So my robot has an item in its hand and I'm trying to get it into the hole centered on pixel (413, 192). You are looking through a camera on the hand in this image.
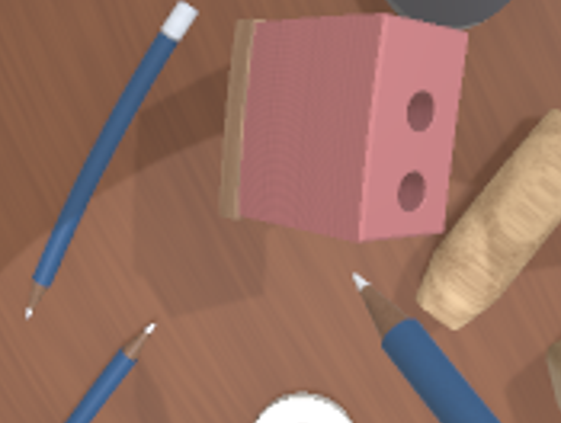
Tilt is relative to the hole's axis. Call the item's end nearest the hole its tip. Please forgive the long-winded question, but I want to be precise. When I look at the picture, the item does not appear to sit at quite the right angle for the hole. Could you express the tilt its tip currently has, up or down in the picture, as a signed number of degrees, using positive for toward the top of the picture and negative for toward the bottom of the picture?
+32°
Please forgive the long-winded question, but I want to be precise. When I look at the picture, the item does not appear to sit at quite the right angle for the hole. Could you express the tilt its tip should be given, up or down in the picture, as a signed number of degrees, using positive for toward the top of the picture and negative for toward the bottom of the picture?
-32°
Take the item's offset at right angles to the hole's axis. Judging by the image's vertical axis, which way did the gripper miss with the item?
Down
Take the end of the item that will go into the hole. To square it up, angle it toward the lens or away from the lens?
Away from the lens
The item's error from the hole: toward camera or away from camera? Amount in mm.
Toward camera, 22.9 mm.
